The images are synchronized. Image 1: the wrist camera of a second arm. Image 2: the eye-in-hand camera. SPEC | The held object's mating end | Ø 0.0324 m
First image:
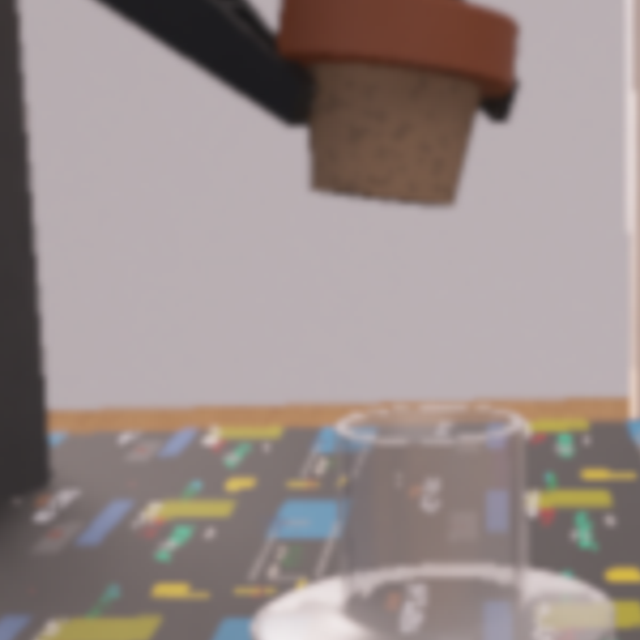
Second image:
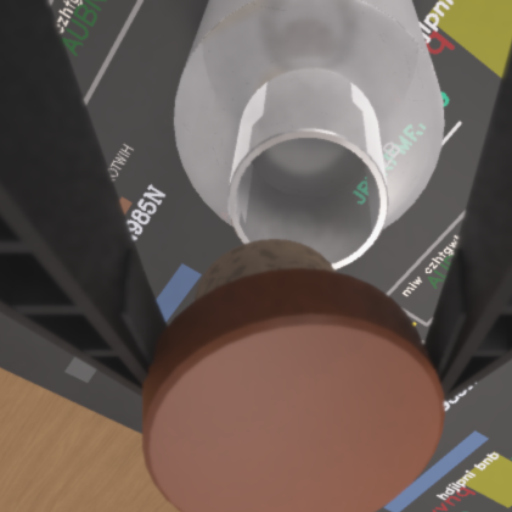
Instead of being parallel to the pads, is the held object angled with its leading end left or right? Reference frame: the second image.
left

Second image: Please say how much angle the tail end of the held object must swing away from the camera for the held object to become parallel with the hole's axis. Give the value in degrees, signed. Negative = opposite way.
1

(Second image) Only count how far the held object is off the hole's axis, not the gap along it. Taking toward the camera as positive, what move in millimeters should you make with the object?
-3 mm

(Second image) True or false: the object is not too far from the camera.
True
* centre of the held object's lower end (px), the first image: (382, 199)
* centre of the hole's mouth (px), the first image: (429, 422)
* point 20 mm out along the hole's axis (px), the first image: (426, 321)
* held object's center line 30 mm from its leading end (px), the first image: (398, 41)
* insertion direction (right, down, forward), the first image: [0.01, 0.99, 0.16]
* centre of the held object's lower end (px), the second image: (269, 304)
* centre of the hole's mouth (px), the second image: (308, 206)
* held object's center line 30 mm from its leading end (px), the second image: (292, 414)
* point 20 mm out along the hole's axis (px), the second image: (307, 253)
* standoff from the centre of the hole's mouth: 44 mm
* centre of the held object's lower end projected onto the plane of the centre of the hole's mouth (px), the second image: (278, 191)
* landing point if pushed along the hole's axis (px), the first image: (389, 424)

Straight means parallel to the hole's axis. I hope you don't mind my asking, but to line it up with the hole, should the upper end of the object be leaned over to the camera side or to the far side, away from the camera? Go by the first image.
Camera side

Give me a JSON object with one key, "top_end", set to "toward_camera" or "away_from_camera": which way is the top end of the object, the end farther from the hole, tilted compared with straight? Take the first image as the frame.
{"top_end": "away_from_camera"}
